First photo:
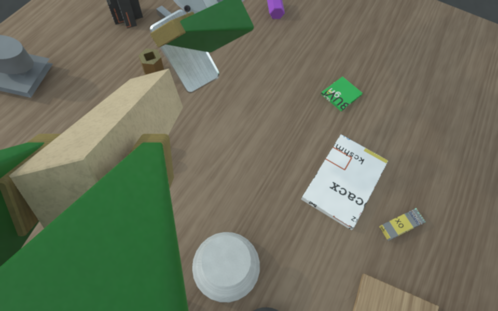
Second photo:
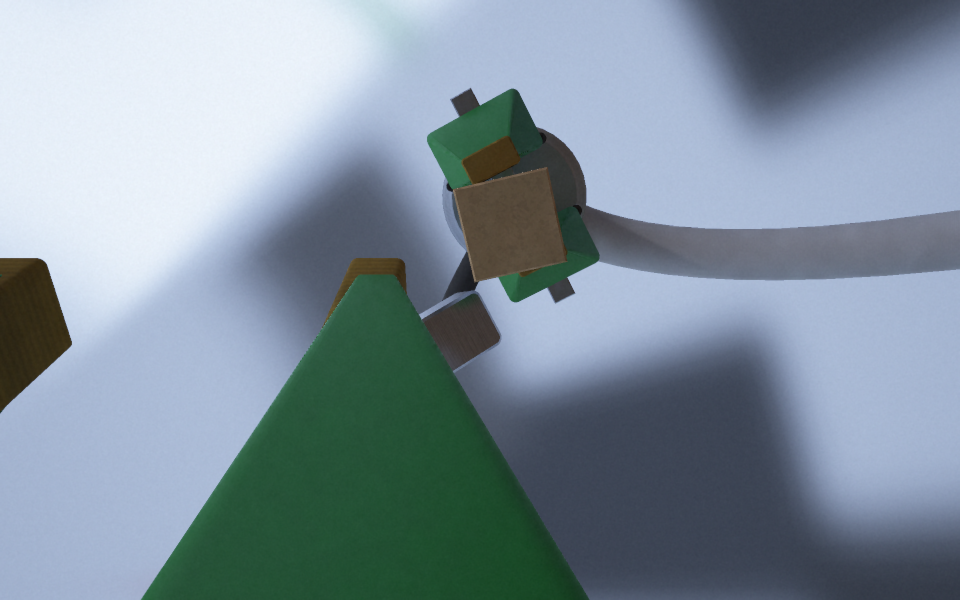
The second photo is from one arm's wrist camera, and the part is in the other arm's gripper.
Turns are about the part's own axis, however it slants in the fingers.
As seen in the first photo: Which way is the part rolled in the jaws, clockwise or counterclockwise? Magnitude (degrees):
15° counterclockwise
